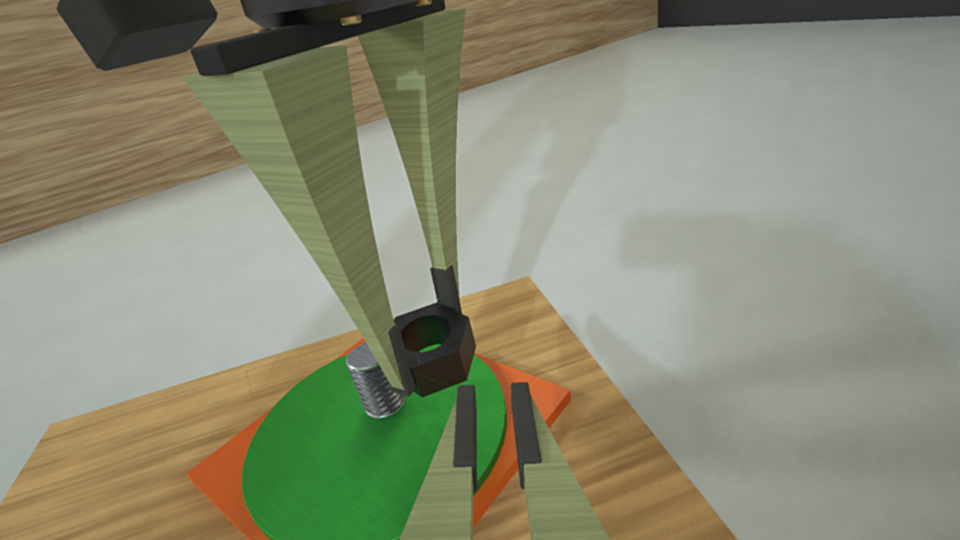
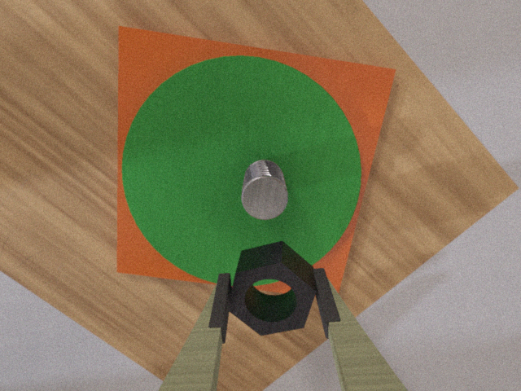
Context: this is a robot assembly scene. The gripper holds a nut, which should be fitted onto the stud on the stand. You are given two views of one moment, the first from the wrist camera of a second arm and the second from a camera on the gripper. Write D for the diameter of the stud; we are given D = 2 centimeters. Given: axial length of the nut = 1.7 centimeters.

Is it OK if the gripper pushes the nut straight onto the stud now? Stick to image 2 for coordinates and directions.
No. Tilt the nut's back end 5.1 deg right and 2.7 deg closer to the camera, pivoting on its leading end. Shift the nut 1.8 mm left and 35.5 mm closer to the camera. Then guide it straight on.
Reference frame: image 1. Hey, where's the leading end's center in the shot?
(434,362)
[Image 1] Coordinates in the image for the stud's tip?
(366,354)
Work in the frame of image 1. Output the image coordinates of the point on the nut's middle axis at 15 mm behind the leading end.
(426,336)
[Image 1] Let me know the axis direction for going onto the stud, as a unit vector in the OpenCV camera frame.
[0.18, 0.85, 0.50]
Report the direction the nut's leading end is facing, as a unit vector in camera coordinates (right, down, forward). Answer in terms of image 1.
[0.18, 0.79, 0.58]
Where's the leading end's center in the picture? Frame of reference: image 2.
(272,275)
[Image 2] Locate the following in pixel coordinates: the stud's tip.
(264,198)
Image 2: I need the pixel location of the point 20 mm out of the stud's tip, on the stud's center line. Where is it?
(265,217)
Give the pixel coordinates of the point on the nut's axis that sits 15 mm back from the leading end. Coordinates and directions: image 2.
(270,297)
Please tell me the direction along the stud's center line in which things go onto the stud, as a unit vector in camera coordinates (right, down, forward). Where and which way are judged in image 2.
[0.00, -0.32, 0.95]
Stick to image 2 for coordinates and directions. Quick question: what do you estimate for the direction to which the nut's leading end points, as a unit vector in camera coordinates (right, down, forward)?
[0.09, -0.37, 0.92]
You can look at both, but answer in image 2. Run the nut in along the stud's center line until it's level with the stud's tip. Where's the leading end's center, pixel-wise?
(272,273)
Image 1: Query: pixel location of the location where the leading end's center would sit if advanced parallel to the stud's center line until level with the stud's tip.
(435,366)
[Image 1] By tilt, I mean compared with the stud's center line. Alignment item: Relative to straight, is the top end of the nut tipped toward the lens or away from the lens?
The top end is tipped 5.5° toward the lens.
